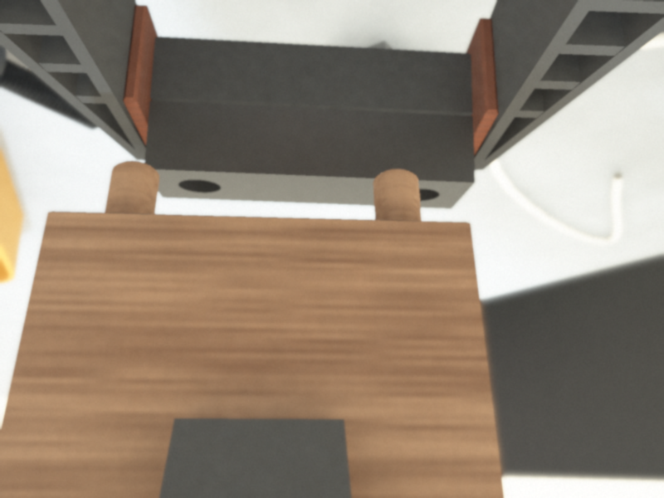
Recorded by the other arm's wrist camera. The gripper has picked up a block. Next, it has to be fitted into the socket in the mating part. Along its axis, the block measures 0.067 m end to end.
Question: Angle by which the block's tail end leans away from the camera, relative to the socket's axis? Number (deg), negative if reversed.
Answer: -15
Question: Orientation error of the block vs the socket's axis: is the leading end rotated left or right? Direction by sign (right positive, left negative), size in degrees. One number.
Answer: -1
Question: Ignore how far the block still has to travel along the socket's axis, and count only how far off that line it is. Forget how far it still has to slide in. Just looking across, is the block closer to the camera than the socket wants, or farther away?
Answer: closer
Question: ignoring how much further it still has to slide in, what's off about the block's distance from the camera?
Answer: it's too close
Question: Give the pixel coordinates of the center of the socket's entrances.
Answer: [310, 190]
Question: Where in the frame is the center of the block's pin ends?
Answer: [267, 175]
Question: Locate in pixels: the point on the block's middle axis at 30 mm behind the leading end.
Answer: [259, 370]
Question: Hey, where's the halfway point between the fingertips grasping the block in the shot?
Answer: [262, 441]
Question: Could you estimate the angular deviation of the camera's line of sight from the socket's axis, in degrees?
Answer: 72 degrees
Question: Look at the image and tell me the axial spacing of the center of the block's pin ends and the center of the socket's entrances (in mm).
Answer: 3.1 mm
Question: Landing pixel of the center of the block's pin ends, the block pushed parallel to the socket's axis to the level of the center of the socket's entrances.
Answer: [268, 155]
